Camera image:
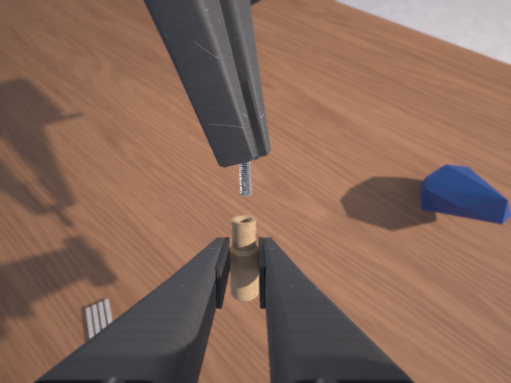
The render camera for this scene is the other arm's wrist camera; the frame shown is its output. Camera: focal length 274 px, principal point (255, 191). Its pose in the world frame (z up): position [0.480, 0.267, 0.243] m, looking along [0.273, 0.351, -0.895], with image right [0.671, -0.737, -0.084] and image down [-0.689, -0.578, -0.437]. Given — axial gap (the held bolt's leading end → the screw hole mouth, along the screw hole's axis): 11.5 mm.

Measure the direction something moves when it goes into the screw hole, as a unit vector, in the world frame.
[-0.59, -0.46, -0.66]

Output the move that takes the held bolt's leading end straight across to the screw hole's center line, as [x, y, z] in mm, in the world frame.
[-2.5, -1.4, 3.2]

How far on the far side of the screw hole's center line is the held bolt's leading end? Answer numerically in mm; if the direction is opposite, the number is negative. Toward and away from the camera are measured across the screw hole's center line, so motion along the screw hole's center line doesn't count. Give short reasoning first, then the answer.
Tip at (245, 194), screw hole at (243, 219)
Gap along the axis ≈ 11.5 mm
Pushed straight in, it lands at (246, 216)
Its miss has a component of 3.0 px away from the camera
Scale that way ≈ 0.73 px/mm
Offset = 3.0 / 0.73 = 4.1 mm
Answer: 4.1

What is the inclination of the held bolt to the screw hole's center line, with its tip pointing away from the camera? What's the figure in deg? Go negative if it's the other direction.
2

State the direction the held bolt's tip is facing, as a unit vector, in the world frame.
[-0.56, -0.45, -0.69]

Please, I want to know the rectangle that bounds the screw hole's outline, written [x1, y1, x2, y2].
[237, 216, 250, 221]

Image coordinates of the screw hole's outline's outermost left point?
(237, 219)

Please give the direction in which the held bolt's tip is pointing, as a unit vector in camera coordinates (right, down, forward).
[0.01, 0.95, 0.31]

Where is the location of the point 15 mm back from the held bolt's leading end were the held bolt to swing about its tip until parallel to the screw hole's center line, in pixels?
(245, 164)
